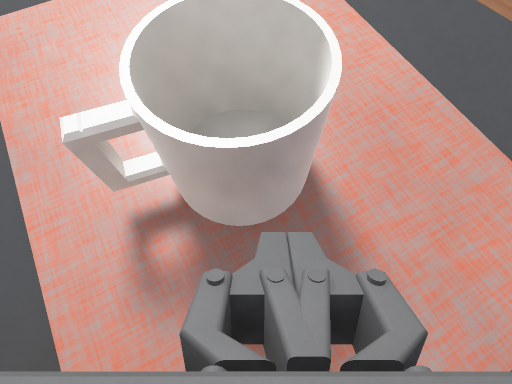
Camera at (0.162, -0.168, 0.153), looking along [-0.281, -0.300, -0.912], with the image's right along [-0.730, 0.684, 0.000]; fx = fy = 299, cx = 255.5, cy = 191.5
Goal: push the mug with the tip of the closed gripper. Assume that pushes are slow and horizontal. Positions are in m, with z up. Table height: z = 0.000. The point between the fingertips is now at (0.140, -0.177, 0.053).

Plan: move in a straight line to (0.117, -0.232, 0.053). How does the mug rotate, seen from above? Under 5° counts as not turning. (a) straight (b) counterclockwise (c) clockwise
a

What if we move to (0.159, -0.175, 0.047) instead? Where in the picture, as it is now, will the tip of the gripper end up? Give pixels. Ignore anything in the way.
(247, 302)

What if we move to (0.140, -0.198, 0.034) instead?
(245, 227)
